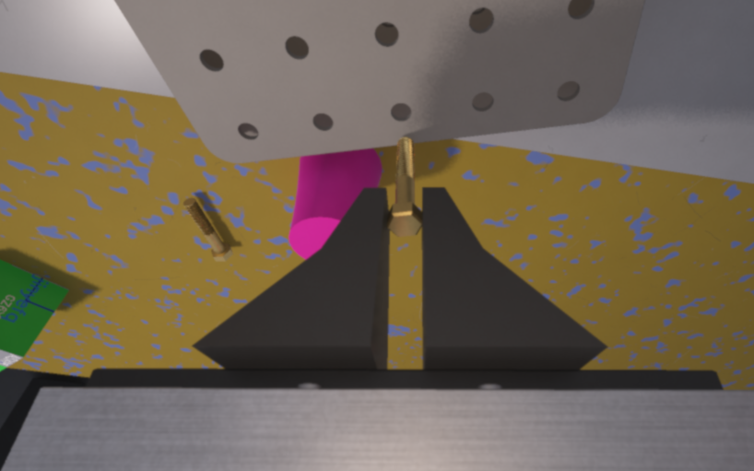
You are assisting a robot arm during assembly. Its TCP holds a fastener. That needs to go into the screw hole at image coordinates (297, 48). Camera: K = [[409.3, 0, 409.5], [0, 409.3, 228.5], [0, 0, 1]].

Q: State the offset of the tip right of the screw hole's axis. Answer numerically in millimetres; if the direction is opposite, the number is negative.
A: 39
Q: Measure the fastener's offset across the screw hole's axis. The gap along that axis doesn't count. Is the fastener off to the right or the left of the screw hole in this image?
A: The right
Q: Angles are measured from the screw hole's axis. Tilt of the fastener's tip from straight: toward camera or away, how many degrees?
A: Away, 3°
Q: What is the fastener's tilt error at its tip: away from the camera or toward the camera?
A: The tip is off by 3° away from the camera.
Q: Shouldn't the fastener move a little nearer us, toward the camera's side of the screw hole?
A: Yes
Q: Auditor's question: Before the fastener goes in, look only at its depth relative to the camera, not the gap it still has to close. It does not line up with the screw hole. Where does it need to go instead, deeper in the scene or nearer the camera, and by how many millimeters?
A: Nearer the camera, 23 mm
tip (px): (405,143)
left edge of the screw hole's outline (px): (285,45)
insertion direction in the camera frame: [0.01, -0.74, 0.67]
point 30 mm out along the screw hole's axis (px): (272,102)
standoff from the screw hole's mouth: 1 mm
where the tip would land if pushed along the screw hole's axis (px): (405,141)
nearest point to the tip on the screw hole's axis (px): (296,50)
